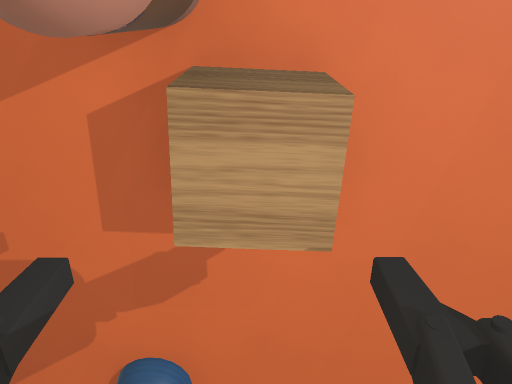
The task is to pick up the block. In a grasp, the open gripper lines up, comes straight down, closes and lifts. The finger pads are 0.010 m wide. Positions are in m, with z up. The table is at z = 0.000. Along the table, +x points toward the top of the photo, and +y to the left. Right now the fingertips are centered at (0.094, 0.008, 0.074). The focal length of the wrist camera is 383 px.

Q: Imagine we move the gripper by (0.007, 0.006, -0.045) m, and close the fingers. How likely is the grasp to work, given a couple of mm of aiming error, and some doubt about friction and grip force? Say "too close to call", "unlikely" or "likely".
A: too close to call
